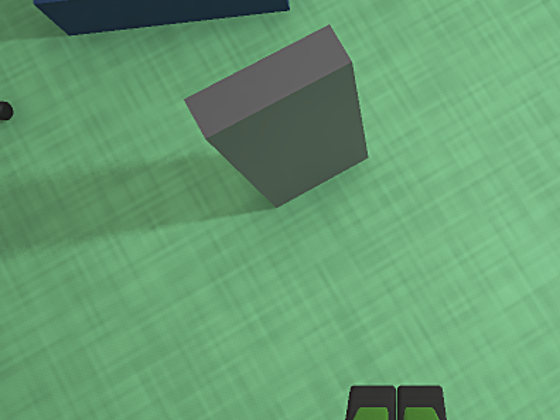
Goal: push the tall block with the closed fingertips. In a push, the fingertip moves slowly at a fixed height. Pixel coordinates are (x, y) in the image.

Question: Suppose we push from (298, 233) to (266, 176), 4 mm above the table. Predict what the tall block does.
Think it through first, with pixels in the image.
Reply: In the image, it goes mostly up.
The center of mass is at (297, 135). Projected to the push's height, it's at (314, 168).
The push's line passes left of the center of mass.
Pushing up, left of the center of mass, turns it clockwise.
Answer: It slides, and turns clockwise by about 30° (seen from above).
